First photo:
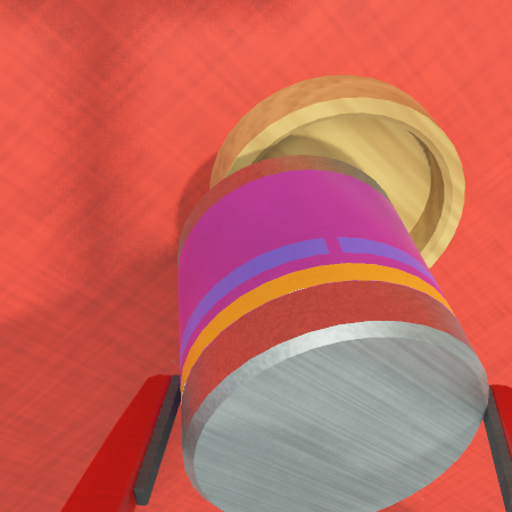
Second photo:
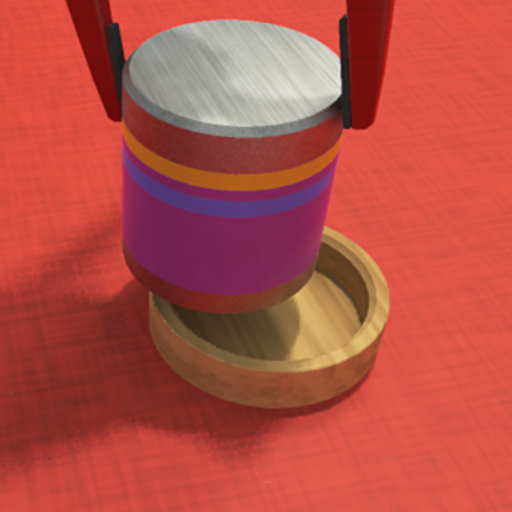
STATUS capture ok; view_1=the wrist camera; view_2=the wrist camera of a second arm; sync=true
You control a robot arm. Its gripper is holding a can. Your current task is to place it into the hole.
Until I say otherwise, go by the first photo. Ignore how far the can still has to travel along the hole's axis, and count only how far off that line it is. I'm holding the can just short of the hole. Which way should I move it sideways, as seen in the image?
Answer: Right.
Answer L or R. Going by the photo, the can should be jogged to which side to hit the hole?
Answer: R
